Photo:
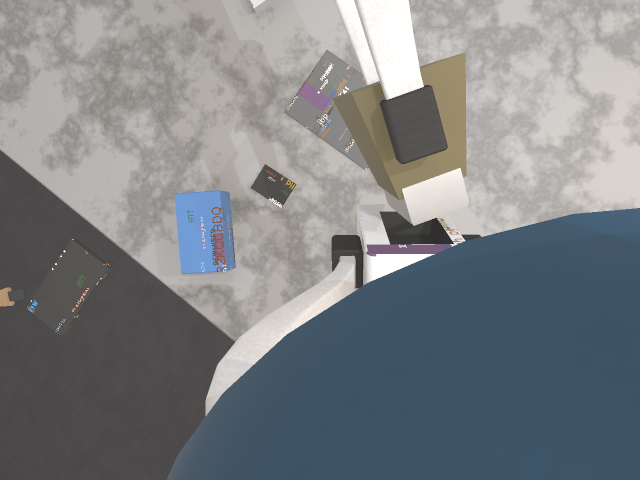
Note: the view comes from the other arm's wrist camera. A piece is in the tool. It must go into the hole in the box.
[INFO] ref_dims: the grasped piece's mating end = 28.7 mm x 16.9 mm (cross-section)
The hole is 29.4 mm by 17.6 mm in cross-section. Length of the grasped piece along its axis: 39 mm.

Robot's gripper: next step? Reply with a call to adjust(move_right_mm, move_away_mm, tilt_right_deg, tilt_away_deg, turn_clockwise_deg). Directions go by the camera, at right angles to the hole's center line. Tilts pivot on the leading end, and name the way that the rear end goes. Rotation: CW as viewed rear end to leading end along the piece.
adjust(-3.3, -4.1, 19, 0, 7)
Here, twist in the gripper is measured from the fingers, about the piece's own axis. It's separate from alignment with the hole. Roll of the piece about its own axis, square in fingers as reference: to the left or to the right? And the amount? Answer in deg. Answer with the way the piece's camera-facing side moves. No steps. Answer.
Right, 7°
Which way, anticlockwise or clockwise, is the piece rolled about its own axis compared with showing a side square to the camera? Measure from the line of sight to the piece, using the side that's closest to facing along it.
Anticlockwise
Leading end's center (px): [425, 206]
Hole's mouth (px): [413, 226]
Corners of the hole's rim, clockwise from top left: [379, 211], [432, 211], [454, 244], [390, 244]
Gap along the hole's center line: 5 mm
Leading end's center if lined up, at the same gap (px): [414, 209]
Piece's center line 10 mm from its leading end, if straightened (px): [428, 174]
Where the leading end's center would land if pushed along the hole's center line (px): [424, 222]
